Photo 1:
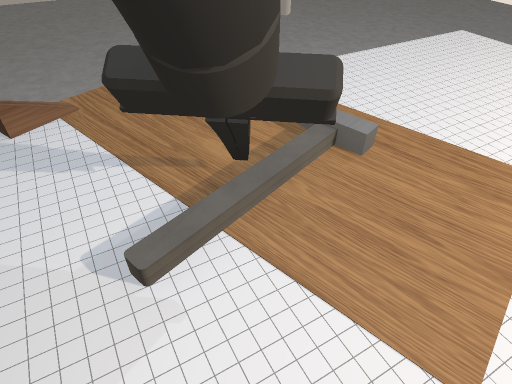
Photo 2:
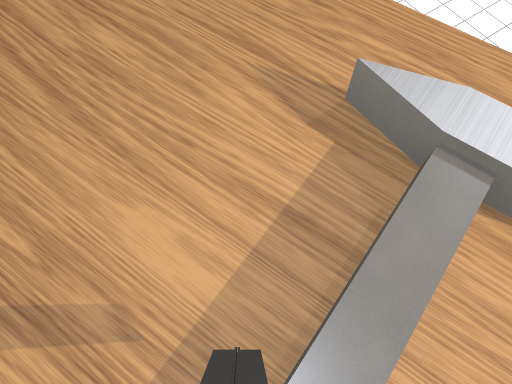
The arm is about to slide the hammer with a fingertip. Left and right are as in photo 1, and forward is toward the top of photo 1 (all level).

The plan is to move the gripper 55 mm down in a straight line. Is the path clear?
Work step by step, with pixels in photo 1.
Path of the gripper's tip: (241, 155) to (242, 200)
Height above the table: 23 mm to -33 mm
After 15 mm, a finger hits the hammer at (248, 168).
Answer: No
